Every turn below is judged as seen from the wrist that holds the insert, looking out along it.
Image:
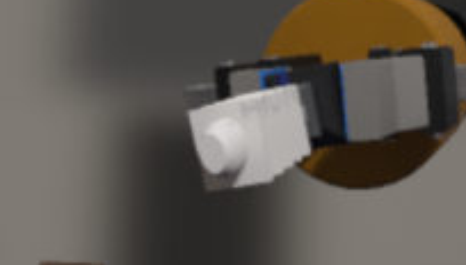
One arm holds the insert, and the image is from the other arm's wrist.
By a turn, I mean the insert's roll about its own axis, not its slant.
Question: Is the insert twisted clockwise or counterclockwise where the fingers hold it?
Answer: Clockwise

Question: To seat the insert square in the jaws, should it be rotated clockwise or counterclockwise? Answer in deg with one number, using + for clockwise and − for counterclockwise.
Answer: -6
